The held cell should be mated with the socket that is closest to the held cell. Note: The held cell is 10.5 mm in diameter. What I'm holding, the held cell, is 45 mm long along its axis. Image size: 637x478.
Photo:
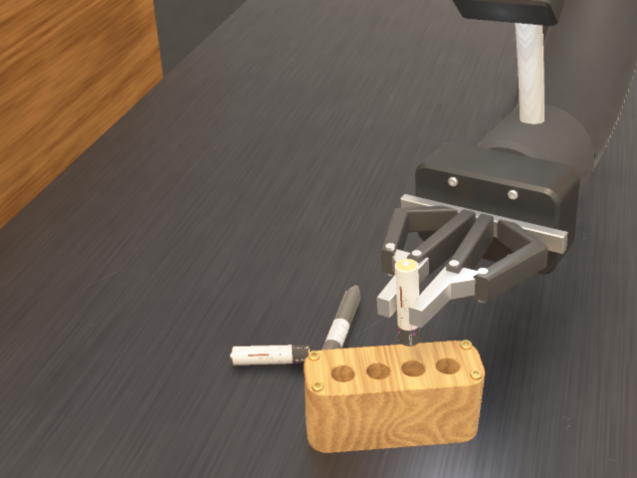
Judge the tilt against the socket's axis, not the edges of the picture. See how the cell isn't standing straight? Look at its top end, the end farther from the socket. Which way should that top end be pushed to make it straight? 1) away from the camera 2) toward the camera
2

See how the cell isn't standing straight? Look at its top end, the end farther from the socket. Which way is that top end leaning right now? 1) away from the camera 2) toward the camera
1

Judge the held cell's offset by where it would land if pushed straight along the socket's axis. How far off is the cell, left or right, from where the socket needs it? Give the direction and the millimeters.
2.6 mm left

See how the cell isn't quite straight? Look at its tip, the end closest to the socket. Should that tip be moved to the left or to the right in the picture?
Left

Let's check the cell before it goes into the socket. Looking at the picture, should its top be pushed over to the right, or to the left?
Right

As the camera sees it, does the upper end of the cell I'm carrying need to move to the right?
Yes

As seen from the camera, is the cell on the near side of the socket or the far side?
near
